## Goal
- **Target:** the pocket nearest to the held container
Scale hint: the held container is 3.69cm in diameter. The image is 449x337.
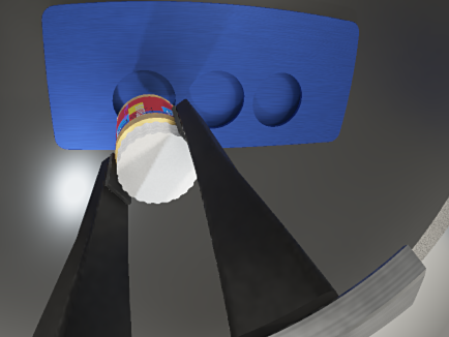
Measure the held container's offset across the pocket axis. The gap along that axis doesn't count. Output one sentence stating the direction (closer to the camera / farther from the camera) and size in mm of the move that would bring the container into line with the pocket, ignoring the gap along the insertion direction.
Move it 7.8 mm closer to the camera.
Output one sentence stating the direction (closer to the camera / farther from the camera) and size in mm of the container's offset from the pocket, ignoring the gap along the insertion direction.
The container is 7.8 mm farther from the camera.
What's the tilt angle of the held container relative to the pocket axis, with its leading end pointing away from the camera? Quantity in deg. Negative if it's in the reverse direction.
+2.9
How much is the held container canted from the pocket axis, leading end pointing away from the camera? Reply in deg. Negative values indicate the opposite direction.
+2.9
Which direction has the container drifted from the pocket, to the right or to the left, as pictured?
It has drifted to the right.
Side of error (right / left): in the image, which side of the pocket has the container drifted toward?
Right
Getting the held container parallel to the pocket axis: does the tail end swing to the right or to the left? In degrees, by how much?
Left, 3.5°
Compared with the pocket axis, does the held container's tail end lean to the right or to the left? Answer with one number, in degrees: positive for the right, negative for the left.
+3.5
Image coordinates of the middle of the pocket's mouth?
[144, 101]
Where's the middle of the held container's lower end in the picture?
[147, 123]
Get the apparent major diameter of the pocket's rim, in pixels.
63 px
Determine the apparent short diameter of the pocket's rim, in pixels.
59 px
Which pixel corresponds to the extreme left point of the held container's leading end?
[120, 125]
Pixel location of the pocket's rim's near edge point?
[142, 70]
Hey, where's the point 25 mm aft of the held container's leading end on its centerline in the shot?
[151, 140]
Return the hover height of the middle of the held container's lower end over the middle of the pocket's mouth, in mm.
17.5 mm
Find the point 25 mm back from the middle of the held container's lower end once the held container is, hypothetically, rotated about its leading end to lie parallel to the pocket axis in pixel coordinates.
[148, 143]
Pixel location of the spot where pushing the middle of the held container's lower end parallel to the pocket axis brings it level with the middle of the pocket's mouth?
[146, 112]
